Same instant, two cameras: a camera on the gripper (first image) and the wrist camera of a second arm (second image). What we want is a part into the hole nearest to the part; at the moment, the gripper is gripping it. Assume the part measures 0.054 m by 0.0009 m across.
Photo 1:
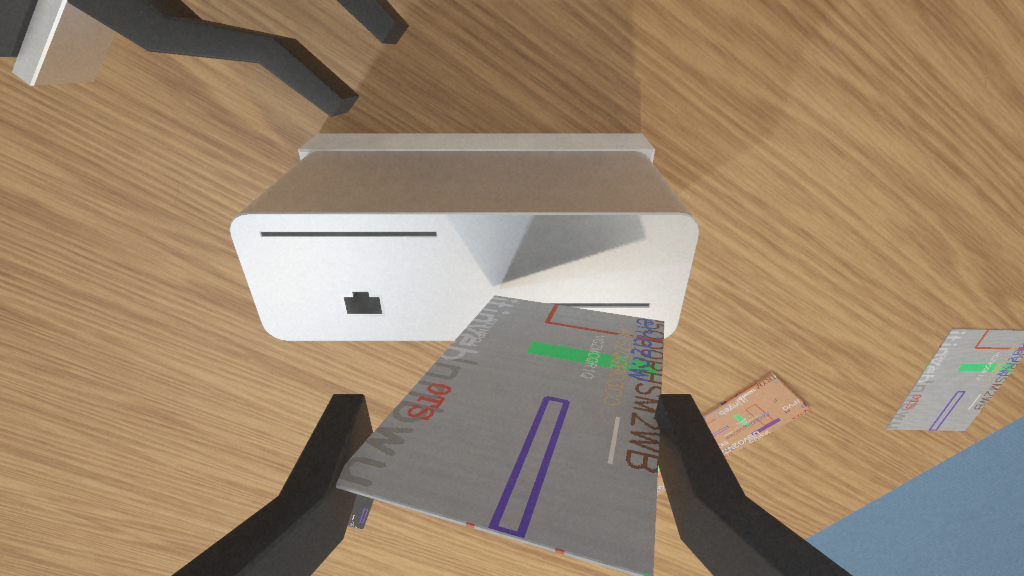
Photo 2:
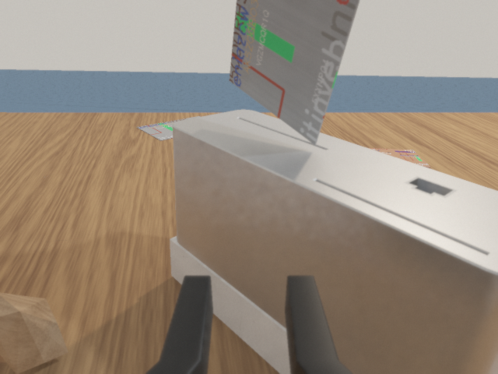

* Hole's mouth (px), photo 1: (569, 305)
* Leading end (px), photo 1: (575, 308)
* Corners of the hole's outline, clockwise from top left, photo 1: (492, 303), (646, 304), (646, 307), (492, 307)
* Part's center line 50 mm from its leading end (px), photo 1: (534, 398)
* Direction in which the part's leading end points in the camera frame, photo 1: [0.30, -0.36, 0.88]
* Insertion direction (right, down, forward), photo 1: [0.00, -0.54, 0.84]
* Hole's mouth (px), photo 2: (278, 131)
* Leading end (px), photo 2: (269, 110)
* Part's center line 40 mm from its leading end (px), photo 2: (286, 17)
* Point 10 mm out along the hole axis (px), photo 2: (280, 109)
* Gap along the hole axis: 10 mm
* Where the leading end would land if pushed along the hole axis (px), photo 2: (267, 134)
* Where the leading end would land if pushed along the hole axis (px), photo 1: (572, 290)

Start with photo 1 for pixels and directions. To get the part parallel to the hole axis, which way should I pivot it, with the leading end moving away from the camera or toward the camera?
Toward

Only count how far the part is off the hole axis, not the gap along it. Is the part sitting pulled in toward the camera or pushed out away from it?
Pulled in toward the camera, 6 mm.

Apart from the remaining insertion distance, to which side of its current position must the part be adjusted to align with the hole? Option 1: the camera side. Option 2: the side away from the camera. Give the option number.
2

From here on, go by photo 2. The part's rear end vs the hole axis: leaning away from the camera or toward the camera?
Toward

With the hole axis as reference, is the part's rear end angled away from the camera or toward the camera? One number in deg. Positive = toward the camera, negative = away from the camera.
19
